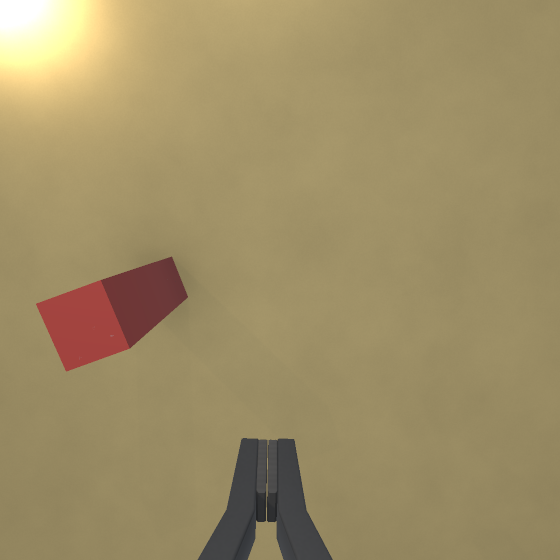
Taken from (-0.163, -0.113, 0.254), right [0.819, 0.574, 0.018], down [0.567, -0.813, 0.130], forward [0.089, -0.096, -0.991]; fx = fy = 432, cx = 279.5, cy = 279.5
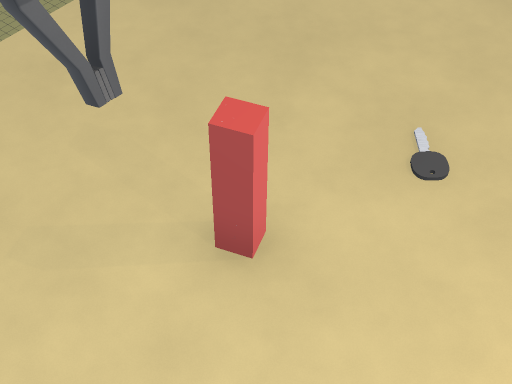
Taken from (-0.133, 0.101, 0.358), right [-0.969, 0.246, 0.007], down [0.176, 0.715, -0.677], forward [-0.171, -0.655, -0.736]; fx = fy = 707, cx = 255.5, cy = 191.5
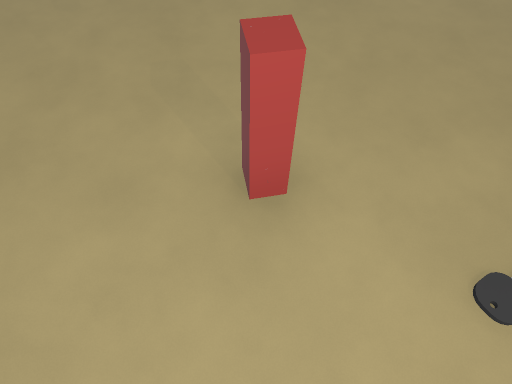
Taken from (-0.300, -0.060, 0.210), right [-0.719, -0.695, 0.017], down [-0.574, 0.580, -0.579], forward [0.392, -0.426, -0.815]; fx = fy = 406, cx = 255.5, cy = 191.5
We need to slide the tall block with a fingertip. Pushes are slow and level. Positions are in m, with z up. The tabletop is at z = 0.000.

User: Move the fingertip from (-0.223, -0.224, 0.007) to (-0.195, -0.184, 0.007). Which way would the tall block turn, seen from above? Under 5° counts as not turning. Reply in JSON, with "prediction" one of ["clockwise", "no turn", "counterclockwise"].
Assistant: {"prediction": "counterclockwise"}
